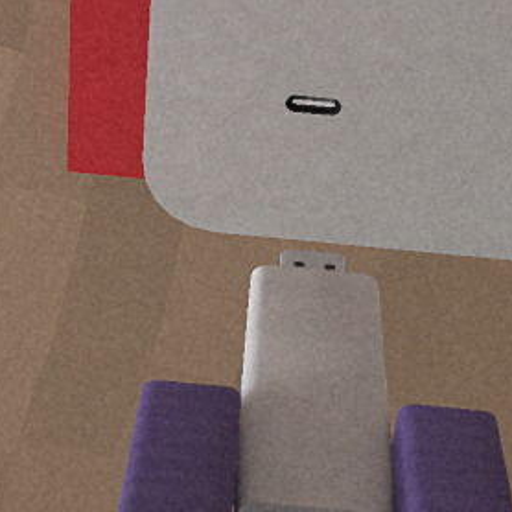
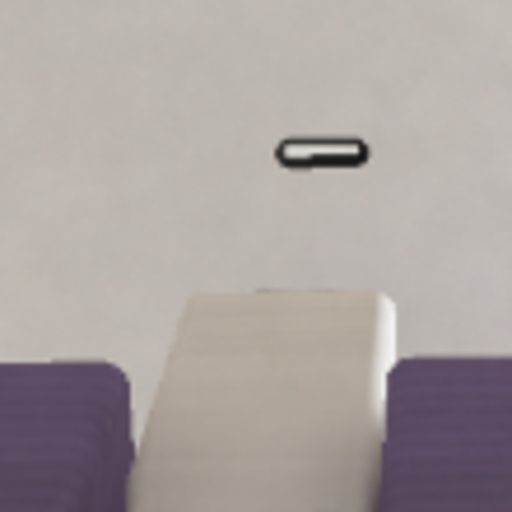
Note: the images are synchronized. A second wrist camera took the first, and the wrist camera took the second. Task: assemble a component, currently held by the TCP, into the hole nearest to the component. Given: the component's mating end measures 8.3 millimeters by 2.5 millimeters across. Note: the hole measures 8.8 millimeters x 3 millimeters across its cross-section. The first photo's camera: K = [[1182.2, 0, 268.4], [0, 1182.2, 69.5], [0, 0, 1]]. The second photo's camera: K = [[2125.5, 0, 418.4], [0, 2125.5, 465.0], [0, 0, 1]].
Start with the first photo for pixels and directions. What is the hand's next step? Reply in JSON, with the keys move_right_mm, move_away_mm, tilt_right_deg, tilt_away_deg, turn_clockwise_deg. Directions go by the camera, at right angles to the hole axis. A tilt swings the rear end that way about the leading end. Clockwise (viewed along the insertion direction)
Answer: {"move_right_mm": 0.0, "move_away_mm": 0.0, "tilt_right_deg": 0, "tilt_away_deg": 0, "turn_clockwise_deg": 0}
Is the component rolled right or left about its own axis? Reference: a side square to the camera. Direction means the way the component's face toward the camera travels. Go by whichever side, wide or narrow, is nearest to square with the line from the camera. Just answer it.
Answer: Right
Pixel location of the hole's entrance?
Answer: [313, 105]
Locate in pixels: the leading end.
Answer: [313, 258]
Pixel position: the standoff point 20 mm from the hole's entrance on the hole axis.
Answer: [313, 168]
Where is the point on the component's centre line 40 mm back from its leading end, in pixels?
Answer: [312, 500]
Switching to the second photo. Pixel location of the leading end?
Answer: [295, 303]
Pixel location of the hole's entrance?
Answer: [322, 152]
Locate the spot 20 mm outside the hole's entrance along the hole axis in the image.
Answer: [311, 215]
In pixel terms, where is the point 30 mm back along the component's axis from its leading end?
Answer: [267, 463]
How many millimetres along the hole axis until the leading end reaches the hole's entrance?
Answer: 42 mm
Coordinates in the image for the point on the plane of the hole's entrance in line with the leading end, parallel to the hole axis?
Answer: [322, 152]
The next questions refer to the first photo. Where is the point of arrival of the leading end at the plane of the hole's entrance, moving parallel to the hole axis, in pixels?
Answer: [313, 105]
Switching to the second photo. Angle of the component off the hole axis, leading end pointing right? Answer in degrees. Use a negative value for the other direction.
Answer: 0
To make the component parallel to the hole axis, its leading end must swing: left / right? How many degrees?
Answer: 0 degrees
